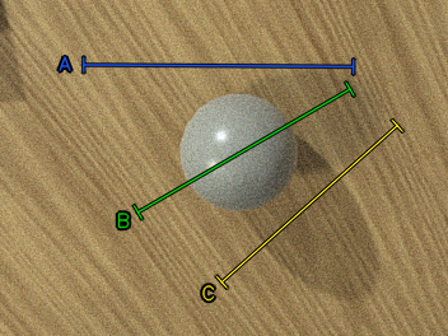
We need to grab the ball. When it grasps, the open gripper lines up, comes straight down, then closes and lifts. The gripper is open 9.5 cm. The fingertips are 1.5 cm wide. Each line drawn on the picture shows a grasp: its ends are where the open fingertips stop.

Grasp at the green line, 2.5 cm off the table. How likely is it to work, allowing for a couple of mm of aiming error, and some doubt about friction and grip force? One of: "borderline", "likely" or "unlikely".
likely
